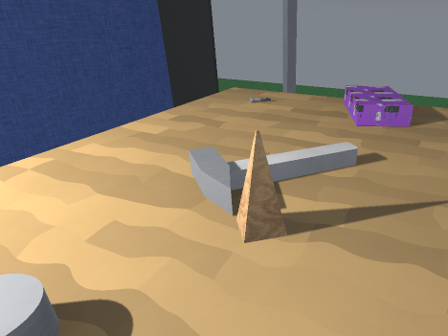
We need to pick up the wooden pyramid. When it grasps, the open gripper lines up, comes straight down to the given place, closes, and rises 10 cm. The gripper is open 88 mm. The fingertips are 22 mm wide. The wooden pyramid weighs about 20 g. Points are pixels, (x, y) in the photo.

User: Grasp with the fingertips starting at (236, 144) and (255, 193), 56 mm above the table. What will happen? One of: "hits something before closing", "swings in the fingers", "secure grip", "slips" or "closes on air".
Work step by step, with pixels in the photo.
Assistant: Way in: clear.
The fingers overlap it by 25 mm from their tips.
Width at the pads: 11 mm
Once gripped, the pads press on it about 10° from head-on.
Weight: about 20 g
Center of mass: (260, 204), 3 mm horizontally from the middle of where it's gripped
The pads can hold that.
Answer: secure grip
